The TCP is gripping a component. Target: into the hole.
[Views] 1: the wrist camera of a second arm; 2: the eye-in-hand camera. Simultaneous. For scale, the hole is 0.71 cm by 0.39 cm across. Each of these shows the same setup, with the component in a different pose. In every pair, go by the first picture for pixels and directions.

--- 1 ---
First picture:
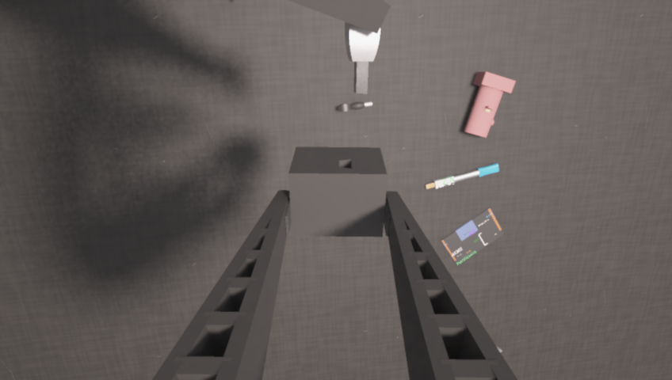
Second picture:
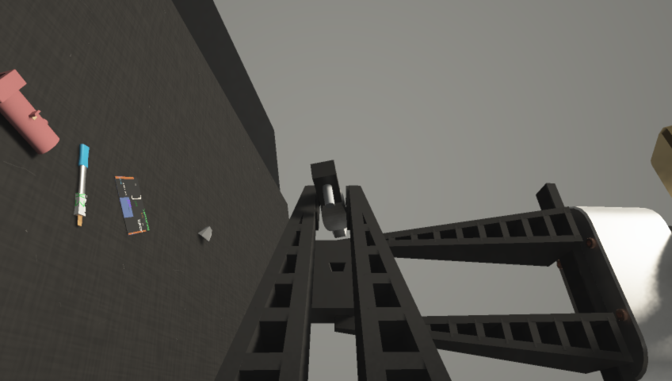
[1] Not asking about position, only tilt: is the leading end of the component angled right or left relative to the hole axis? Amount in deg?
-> 0.3° right
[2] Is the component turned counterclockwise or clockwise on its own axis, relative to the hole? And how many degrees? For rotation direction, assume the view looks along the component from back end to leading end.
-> 7.8° counterclockwise
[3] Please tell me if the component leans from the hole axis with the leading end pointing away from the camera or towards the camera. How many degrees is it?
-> 7.7° towards
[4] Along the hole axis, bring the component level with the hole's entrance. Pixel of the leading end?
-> (357, 164)
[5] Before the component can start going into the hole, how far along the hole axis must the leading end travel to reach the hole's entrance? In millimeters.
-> 23.9 mm

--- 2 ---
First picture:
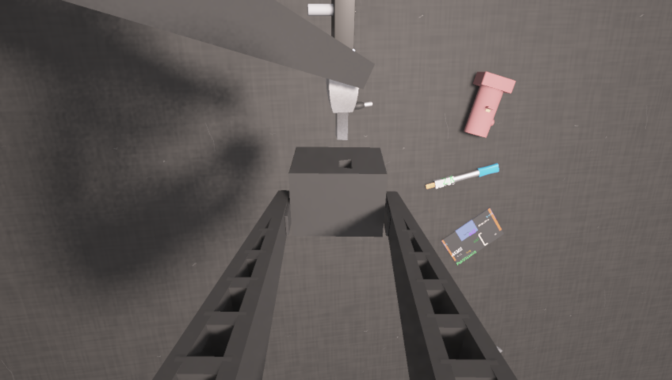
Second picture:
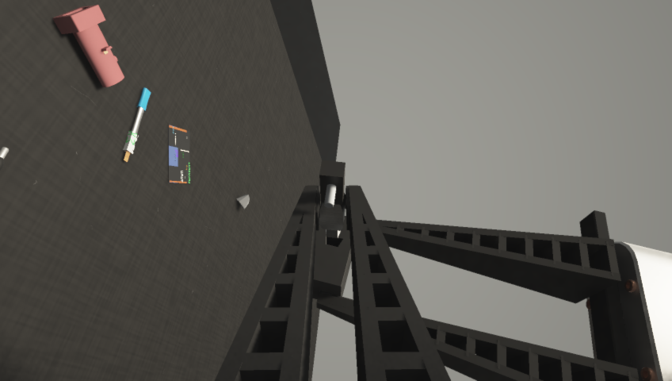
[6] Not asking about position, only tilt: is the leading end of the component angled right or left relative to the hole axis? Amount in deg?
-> 0.0°
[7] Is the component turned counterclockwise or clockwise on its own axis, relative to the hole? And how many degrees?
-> 8.1° counterclockwise
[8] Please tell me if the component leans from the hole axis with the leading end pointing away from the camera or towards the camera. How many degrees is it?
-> 0.0°
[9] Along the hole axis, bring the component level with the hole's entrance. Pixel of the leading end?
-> (340, 163)
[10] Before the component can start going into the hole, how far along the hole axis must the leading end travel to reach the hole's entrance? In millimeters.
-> 9.4 mm

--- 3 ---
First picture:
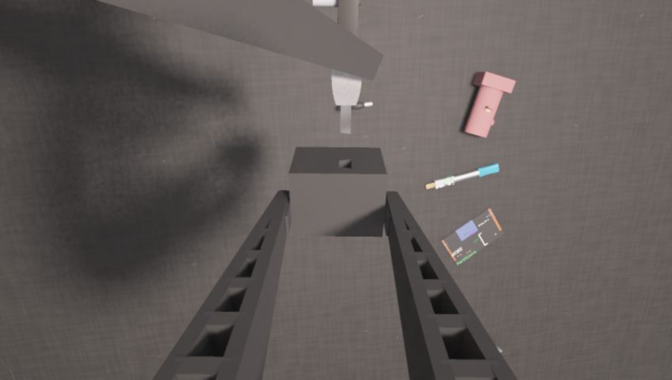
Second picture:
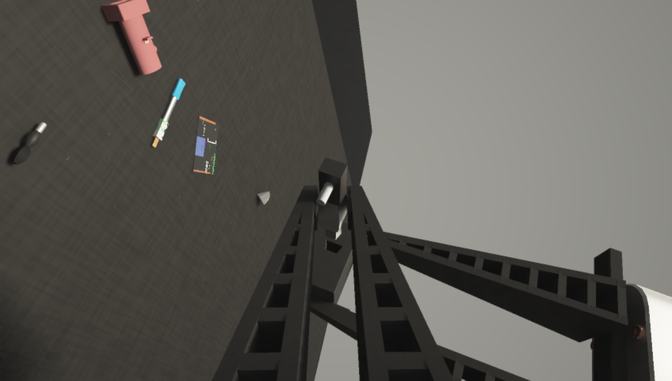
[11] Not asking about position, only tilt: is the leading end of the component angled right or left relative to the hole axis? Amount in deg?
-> 0.2° left
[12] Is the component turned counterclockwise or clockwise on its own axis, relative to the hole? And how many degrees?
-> 0.0°
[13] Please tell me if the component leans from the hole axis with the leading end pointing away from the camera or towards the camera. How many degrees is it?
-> 0.0°
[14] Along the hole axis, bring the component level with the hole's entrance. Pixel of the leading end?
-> (344, 163)
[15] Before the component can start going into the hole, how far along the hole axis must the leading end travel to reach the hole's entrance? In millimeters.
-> 11.6 mm

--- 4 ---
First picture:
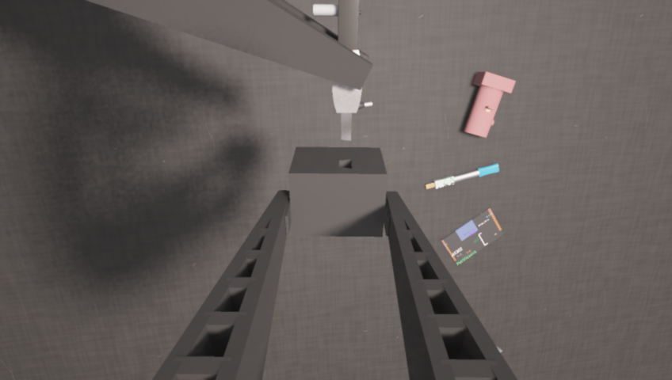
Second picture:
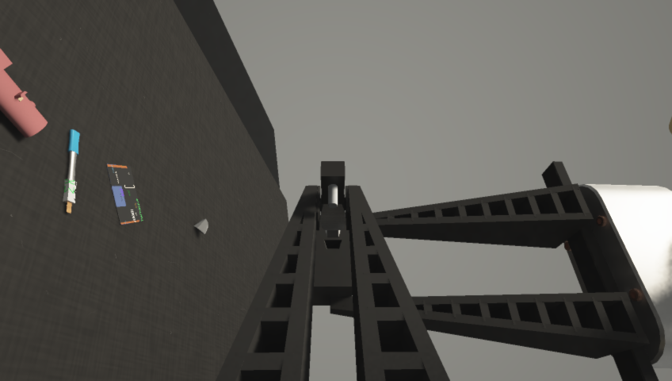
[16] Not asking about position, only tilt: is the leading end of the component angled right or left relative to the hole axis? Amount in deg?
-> 0.0°
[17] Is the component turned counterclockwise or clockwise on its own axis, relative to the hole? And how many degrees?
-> 0.0°
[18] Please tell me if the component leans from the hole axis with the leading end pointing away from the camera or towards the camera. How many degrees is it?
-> 0.0°
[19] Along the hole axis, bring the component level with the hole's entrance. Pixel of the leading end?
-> (345, 163)
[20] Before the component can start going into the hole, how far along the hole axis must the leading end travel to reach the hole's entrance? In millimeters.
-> 9.3 mm

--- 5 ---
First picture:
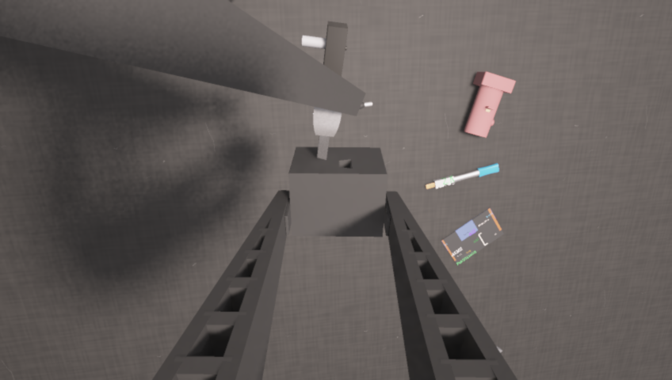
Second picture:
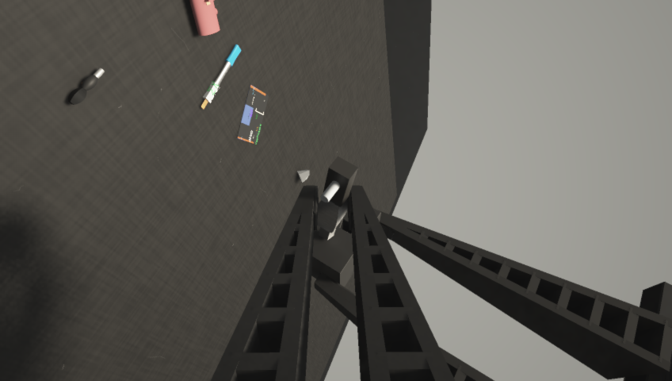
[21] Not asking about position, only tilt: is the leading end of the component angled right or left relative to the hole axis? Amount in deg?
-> 6.9° left
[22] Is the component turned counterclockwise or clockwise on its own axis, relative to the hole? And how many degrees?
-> 2.1° counterclockwise
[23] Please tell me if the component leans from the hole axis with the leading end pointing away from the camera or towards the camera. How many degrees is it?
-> 6.6° away
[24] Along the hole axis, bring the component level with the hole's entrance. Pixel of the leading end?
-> (321, 157)
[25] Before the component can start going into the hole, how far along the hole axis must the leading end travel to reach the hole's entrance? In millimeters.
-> 0.7 mm
